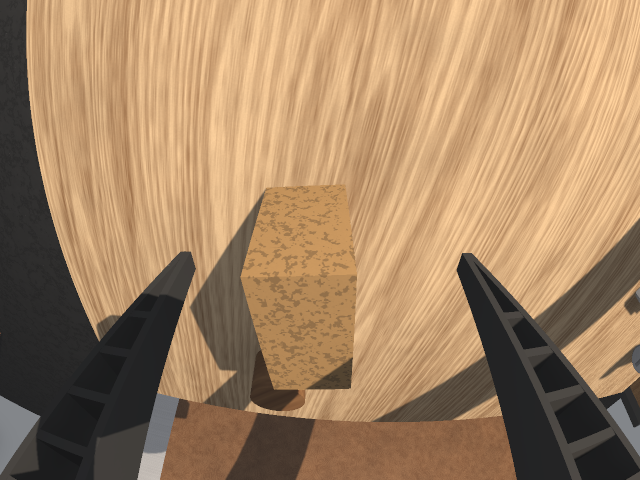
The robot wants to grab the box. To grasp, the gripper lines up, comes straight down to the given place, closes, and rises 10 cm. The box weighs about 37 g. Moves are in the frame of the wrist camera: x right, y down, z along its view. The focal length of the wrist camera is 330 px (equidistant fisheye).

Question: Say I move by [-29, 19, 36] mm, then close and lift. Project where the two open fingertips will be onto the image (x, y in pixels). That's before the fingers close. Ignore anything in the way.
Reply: [166, 294] and [360, 300]

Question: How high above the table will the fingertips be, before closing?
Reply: 33 mm

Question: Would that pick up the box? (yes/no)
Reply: yes
